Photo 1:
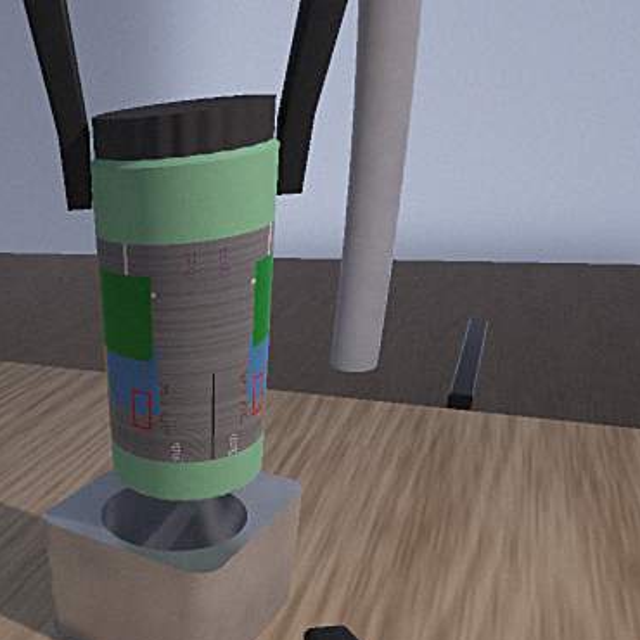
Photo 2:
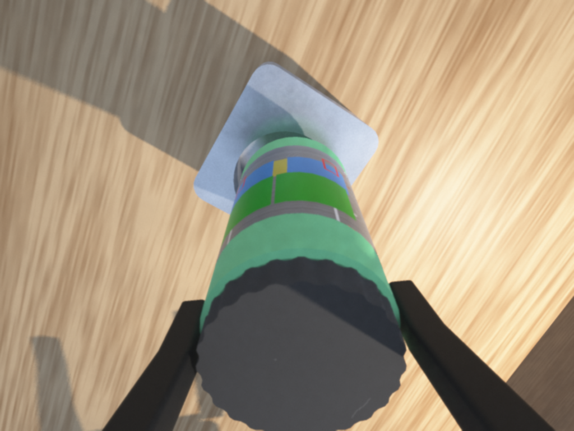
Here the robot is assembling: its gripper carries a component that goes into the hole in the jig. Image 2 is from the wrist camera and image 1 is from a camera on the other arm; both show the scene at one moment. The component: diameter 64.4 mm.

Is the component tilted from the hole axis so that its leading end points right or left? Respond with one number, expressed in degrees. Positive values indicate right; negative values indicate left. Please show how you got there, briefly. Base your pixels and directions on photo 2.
Leading end at (294, 188)
50 mm back along its center line: (295, 227)
If it were straight, that would be at (298, 221)
The difference has a component of 3.9 px left
At about 2.05 px/mm, that's 3.9 / 2.05 = 1.9 mm
Its tail end leans asin(1.9 / 50) = 2° that way, so its leading end points right
Answer: 2
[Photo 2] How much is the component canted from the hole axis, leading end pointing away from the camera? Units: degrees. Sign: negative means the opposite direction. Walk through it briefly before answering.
Leading end at (294, 188)
50 mm back along its center line: (295, 227)
If it were straight, that would be at (298, 221)
The difference has a component of 5.5 px away from the camera
At about 1.88 px/mm, that's 5.5 / 1.88 = 2.9 mm
Its tail end leans asin(2.9 / 50) = 3° that way, so its leading end points towards the camera
Answer: -3
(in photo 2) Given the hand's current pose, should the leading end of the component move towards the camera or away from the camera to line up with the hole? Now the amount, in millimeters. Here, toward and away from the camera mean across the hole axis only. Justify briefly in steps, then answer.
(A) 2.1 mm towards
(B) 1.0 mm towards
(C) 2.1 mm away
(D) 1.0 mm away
Photo 2: leading end at (294, 188), hole at (284, 181)
Photo 1: leading end at (186, 465), hole at (173, 512)
Let g be the gap along the axis, d the offset away from photo 2's camera, and s the offset to the right in photo 2
s ≈ 5.8 mm
In photo 2 it looks 4.6 mm out along the axis: 0.3 g + 0.95 d - 0.03 s = 4.6
In photo 1 it looks 20.9 mm out along the axis: 0.87 g - 0.48 d + 0.06 s = 20.9
Solving: g = 22.5 mm, d = -2.1 mm
Answer: C
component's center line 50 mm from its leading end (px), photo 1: (184, 356)
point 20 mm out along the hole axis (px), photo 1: (173, 472)
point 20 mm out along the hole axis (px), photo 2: (284, 191)
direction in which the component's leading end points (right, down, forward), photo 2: [0.00, -0.44, 0.90]
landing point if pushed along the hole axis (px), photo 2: (292, 177)
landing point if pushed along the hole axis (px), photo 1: (185, 509)
